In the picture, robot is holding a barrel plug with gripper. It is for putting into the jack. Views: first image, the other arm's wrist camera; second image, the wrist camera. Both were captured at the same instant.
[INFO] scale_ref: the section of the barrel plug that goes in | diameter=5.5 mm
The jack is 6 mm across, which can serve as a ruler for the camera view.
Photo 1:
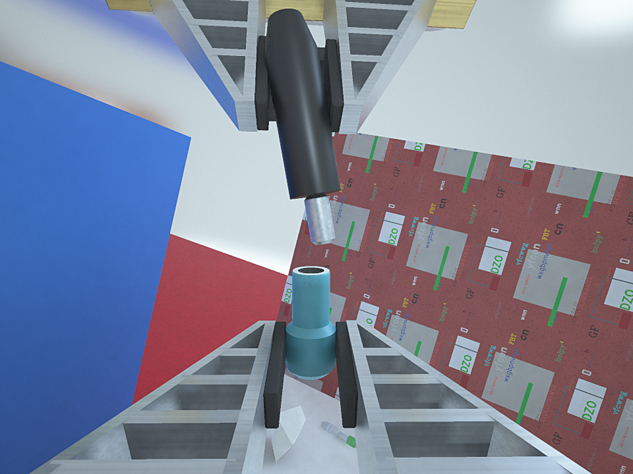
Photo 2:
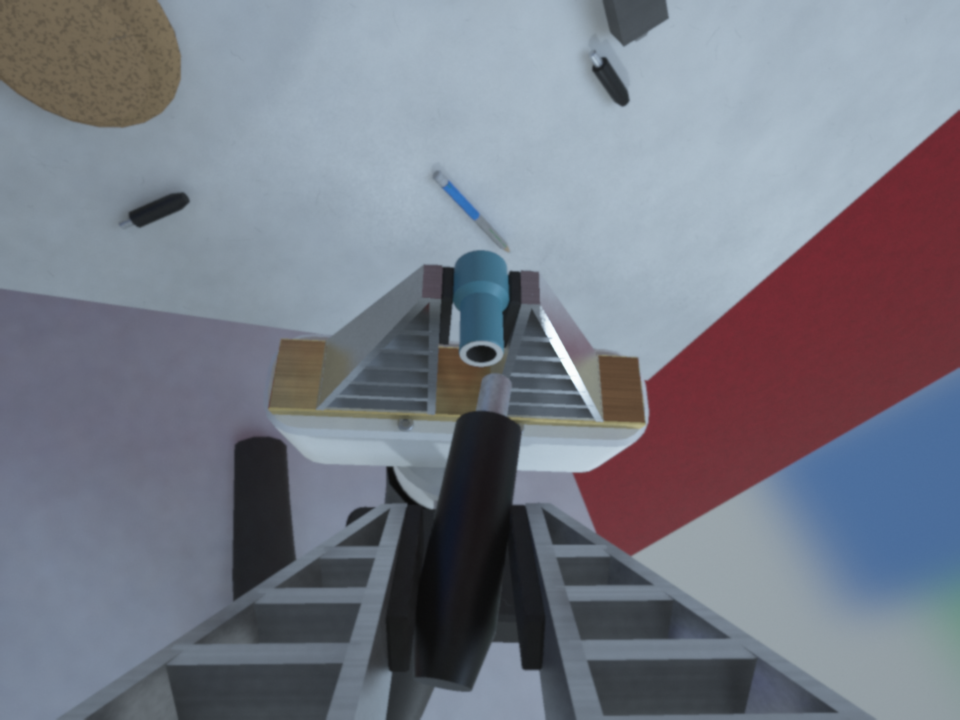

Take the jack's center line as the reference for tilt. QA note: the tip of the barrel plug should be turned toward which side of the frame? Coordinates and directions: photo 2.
Left
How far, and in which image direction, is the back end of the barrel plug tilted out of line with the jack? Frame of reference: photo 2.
9° to the left
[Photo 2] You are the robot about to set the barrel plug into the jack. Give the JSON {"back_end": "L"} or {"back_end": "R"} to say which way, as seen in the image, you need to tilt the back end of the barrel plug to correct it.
{"back_end": "R"}
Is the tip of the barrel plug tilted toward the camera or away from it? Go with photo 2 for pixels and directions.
away
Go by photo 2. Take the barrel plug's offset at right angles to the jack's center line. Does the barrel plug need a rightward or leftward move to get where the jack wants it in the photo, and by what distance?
Leftward, 2.9 mm
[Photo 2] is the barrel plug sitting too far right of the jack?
yes
